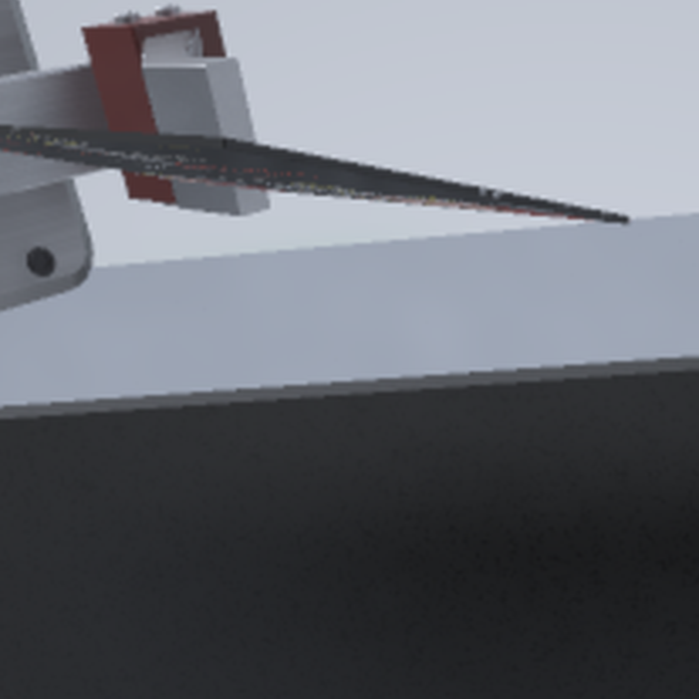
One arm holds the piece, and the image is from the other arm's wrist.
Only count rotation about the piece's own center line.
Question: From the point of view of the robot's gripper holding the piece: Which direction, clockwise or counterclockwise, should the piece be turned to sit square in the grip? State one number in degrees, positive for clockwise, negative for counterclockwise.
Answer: 19
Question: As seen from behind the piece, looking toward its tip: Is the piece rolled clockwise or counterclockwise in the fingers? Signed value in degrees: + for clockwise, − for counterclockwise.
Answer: -19
